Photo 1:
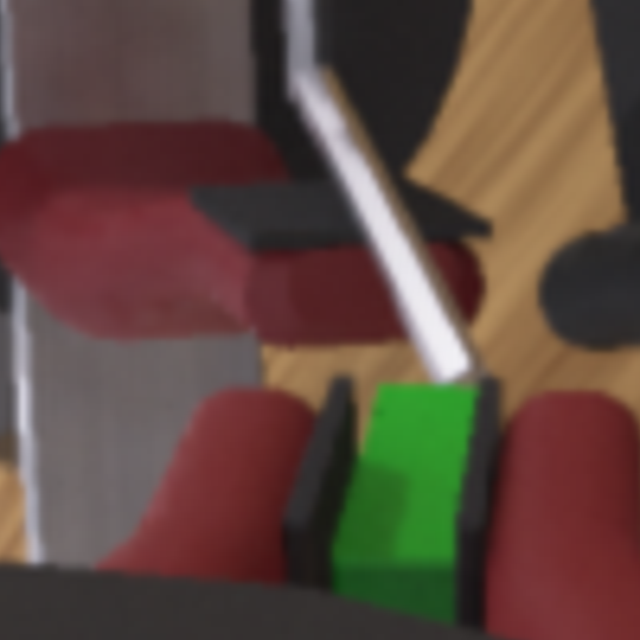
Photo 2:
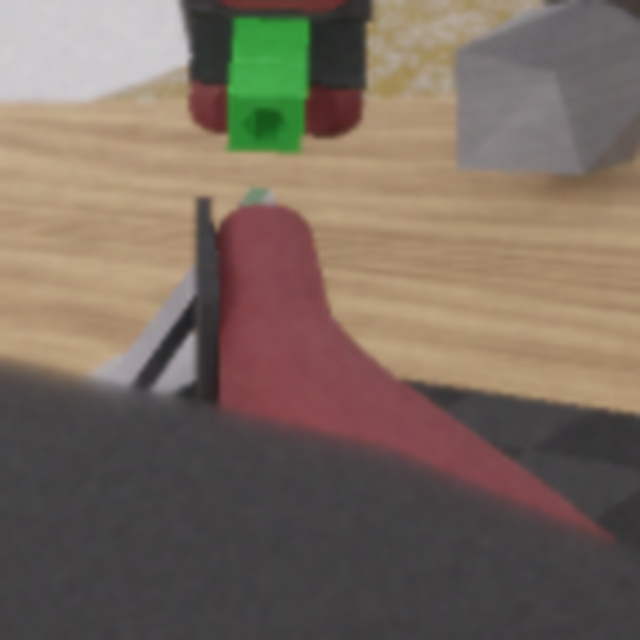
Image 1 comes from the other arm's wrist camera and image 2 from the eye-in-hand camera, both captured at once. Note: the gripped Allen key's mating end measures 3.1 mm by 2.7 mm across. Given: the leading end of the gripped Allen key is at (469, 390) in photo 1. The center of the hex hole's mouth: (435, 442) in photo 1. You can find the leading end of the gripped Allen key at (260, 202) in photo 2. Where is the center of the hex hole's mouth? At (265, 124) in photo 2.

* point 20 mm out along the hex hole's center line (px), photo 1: (458, 330)
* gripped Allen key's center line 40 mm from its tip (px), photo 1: (319, 97)
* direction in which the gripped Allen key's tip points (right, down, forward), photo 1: [0.27, 0.58, -0.77]
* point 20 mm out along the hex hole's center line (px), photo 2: (254, 284)
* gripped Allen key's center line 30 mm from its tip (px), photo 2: (149, 357)
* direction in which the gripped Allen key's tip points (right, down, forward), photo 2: [0.33, -0.43, 0.84]
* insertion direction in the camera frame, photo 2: [0.11, -0.70, 0.70]
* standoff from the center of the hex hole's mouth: 8.6 mm
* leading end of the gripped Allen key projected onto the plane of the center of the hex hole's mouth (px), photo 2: (264, 137)
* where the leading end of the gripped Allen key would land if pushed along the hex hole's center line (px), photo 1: (460, 442)
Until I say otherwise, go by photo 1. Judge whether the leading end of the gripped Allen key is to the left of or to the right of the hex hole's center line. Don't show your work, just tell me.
right
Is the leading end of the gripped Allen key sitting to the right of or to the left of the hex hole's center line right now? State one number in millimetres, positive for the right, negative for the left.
1.3
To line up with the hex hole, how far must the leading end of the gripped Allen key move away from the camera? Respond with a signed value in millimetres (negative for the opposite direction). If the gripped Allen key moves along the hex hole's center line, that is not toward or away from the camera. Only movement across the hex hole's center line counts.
0.3
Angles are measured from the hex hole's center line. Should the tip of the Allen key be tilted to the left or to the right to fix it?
The tip should be tilted to the left.
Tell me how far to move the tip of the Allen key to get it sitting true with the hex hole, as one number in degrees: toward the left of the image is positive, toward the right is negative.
19.9°
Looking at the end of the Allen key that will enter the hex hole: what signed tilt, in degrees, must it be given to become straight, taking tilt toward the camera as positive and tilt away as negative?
9.3°
